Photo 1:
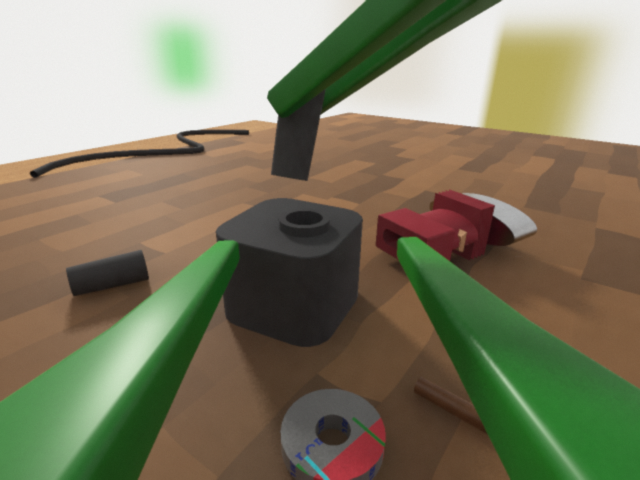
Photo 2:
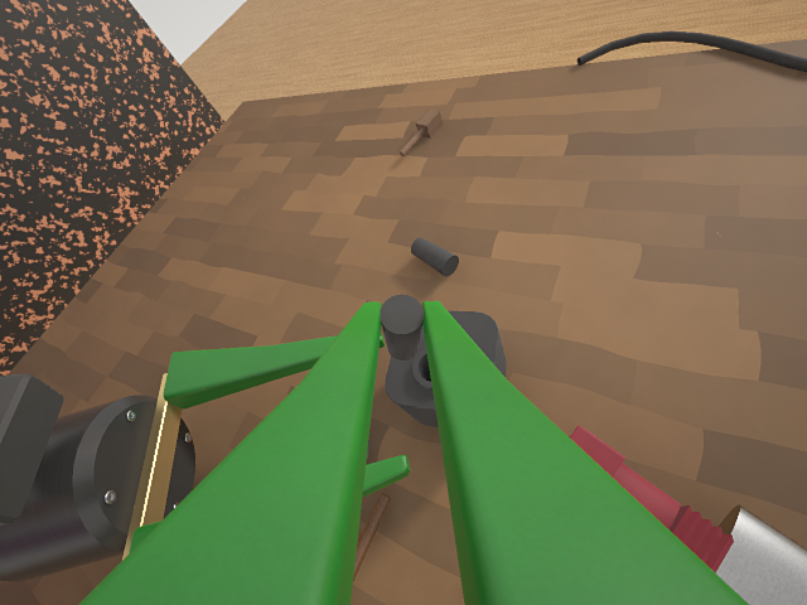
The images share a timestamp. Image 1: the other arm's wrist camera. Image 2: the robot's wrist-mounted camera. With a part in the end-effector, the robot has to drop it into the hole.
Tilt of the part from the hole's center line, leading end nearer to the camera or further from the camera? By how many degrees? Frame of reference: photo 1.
16° nearer
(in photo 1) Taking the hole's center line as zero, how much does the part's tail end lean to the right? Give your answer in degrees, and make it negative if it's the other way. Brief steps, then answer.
Leading end at (289, 177)
20 mm back along its center line: (298, 120)
If it were straight, that would be at (288, 119)
The difference has a component of 10.3 px to the right
At about 2.96 px/mm, that's 10.3 / 2.96 = 3.5 mm
Its tail end leans asin(3.5 / 20) = 10° that way, so its leading end points to the left
=> 10
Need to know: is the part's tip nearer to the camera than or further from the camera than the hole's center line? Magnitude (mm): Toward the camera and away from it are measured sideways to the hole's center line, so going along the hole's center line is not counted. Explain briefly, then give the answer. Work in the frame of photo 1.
Photo 1: leading end at (289, 177), hole at (304, 217)
Photo 2: leading end at (402, 345), hole at (433, 365)
Let g be the gap along the axis, d the offset away from photo 1's camera, and s the offset to the right in photo 1
s ≈ -5.4 mm
In photo 1 it looks 14.1 mm out along the axis: 0.92 g + 0.39 d + 0.01 s = 14.1
In photo 2 it looks -5.7 mm across the axis (right is positive): 0.97 d - 0.26 s = -5.7
Solving: g = 18.5 mm, d = -7.3 mm
=> 7.3 mm nearer
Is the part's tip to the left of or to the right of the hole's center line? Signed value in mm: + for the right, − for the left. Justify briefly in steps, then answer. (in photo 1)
Leading end at (289, 177), hole at (304, 217)
Gap along the axis ≈ 18.4 mm
Pushed straight in, it lands at (290, 225)
Its miss has a component of 14.0 px to the left
Scale that way ≈ 2.61 px/mm
Offset = 14.0 / 2.61 = 5.4 mm
=> -5.4
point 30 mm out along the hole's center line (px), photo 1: (303, 140)
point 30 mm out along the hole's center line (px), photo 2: (413, 337)
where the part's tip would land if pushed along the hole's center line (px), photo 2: (415, 361)
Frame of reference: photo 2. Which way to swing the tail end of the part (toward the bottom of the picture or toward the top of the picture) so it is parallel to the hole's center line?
up
